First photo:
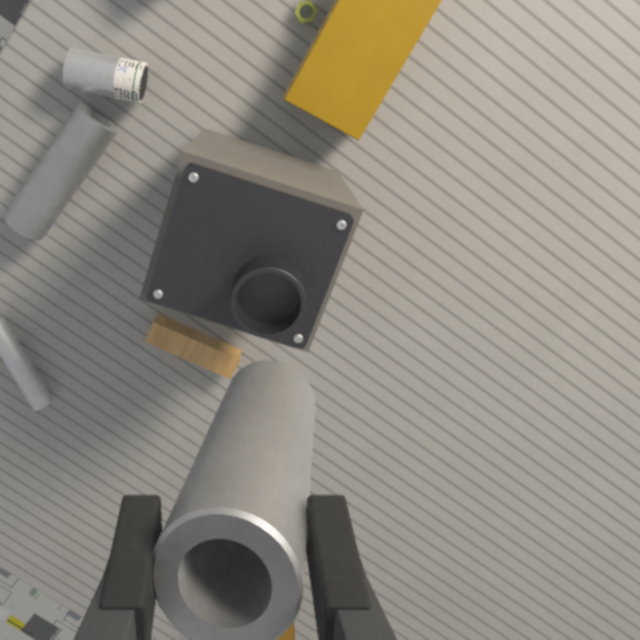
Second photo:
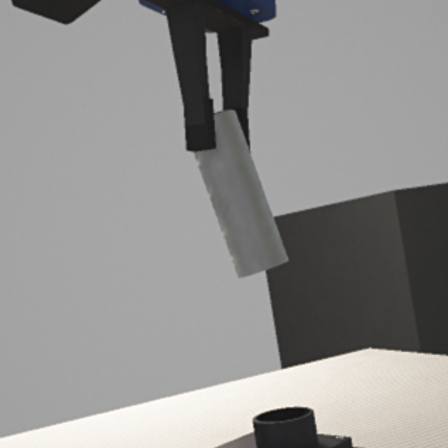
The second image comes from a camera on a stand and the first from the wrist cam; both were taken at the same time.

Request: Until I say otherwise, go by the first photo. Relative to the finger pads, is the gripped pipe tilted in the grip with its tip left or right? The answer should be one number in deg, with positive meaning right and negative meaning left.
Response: 9.4

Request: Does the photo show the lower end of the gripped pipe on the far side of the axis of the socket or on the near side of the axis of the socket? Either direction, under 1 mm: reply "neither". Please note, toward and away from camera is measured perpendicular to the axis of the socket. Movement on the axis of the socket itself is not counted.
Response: far side

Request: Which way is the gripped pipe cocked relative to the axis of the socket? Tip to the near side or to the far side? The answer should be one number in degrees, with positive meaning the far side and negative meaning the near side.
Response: 8.8
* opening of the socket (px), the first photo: (268, 303)
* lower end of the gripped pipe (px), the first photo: (270, 403)
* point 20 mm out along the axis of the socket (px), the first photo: (268, 320)
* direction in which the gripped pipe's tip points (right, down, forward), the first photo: [0.16, -0.12, 0.98]
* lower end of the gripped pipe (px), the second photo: (263, 269)
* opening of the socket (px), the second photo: (282, 414)
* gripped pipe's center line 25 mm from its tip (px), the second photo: (249, 229)
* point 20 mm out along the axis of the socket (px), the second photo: (277, 381)
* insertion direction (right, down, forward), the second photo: [0.16, 0.99, -0.02]
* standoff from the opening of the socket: 0.0866 m
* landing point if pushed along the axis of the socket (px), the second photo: (287, 414)
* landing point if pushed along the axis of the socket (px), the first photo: (268, 309)

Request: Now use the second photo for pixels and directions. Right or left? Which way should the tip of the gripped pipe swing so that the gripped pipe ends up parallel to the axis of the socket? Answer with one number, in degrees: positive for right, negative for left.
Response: -10.4

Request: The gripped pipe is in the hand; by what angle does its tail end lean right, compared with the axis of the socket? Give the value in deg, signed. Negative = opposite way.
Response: -10.4
